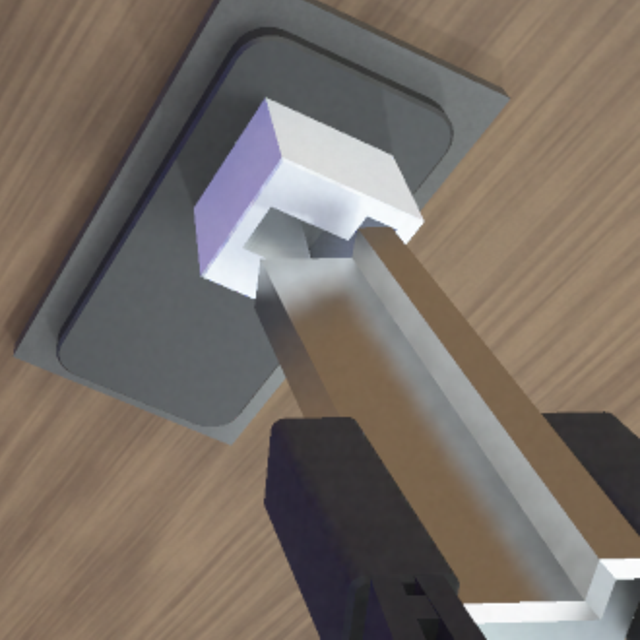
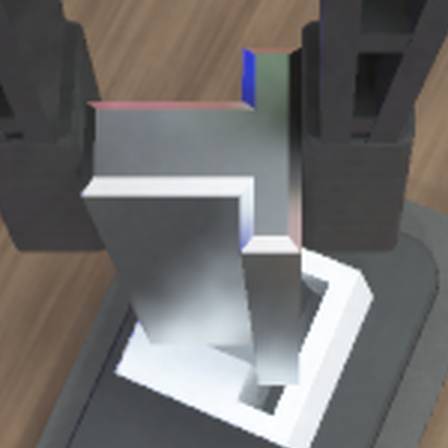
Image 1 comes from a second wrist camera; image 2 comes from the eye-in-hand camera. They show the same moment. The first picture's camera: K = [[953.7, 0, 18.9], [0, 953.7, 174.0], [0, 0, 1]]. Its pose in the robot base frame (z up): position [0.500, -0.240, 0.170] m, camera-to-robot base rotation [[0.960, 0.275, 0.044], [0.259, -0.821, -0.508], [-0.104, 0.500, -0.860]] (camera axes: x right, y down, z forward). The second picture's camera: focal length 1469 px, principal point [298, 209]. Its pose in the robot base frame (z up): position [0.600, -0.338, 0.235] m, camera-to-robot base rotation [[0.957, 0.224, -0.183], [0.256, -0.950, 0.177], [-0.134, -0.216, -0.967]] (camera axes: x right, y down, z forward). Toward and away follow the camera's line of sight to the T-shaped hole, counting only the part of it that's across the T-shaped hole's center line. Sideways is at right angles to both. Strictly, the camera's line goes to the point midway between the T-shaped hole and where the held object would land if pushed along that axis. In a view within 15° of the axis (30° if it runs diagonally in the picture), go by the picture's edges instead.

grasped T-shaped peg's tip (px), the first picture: [317, 279]
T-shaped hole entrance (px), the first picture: [309, 250]
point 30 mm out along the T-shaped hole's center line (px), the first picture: [342, 371]
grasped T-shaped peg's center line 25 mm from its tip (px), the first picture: [373, 375]
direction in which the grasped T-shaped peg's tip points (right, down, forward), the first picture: [-0.03, -0.43, 0.90]
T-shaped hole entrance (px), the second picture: [236, 321]
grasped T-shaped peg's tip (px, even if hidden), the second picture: [226, 313]
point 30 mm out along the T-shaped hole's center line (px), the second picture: [193, 286]
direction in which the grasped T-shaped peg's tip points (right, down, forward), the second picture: [0.00, 0.30, 0.95]
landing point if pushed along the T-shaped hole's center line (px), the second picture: [236, 321]
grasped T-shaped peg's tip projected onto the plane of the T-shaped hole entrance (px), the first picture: [309, 250]
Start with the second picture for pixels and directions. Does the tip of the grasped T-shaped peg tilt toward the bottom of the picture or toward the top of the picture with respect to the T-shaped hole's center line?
down
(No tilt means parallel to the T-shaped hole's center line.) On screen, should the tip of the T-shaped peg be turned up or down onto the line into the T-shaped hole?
up
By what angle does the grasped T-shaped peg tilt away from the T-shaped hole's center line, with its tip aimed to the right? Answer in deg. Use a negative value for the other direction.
-8
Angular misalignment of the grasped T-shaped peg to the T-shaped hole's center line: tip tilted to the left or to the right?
left
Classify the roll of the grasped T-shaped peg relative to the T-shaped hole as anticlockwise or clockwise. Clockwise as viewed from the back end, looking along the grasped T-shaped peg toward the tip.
anticlockwise
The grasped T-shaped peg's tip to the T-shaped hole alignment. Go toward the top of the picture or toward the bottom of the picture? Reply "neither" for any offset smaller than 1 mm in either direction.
neither
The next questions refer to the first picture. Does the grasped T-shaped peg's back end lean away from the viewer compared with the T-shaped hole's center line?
no
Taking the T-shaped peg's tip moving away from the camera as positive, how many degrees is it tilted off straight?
2°
